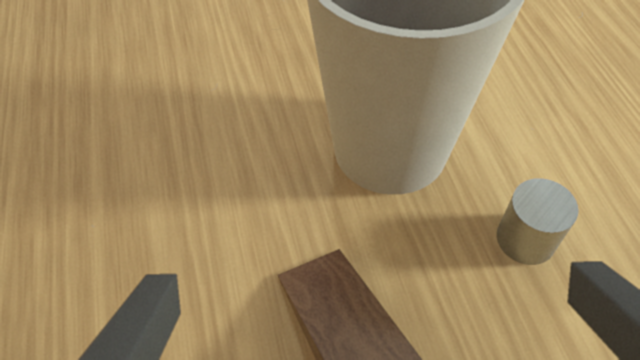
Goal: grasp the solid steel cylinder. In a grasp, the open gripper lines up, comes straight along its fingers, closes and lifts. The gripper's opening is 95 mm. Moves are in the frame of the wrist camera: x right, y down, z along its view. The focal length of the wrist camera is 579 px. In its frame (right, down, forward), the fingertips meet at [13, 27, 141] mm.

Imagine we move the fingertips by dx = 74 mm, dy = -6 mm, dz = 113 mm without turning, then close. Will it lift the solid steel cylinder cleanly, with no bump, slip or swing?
Yes.

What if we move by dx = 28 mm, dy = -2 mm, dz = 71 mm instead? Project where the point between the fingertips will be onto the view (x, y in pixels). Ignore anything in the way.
[431, 245]
